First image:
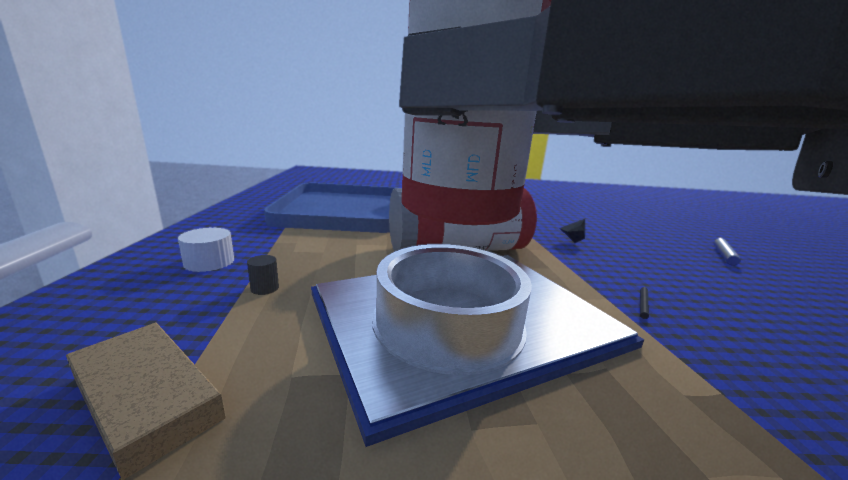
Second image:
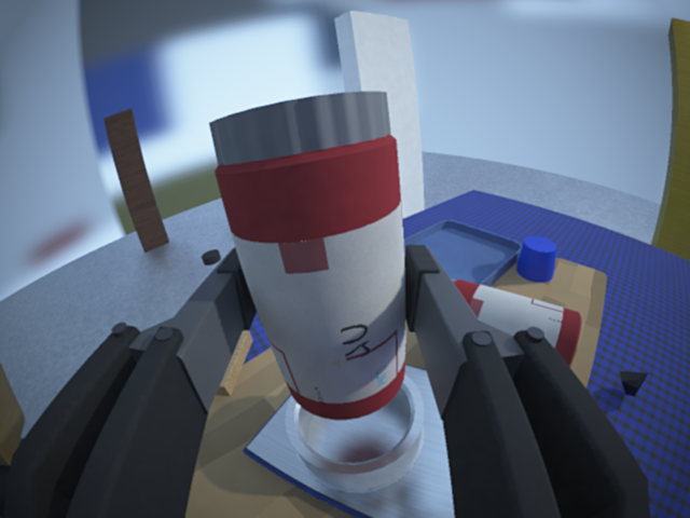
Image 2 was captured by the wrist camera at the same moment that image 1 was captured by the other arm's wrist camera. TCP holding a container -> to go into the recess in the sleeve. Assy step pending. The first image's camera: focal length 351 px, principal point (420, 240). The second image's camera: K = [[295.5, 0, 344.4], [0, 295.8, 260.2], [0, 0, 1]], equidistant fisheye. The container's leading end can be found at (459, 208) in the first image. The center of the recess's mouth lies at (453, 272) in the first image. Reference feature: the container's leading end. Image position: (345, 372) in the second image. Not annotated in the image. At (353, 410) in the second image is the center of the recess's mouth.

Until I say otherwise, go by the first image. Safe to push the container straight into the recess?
Yes. It's lined up and straight, so slide it straight in.
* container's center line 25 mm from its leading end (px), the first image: (464, 153)
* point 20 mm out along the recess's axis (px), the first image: (457, 235)
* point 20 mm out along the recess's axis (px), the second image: (349, 389)
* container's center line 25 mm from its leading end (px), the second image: (338, 334)
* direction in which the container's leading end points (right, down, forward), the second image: [0.13, 0.87, 0.48]
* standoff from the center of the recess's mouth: 33.6 mm
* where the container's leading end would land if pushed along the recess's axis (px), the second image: (353, 409)
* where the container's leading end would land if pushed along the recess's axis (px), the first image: (452, 272)
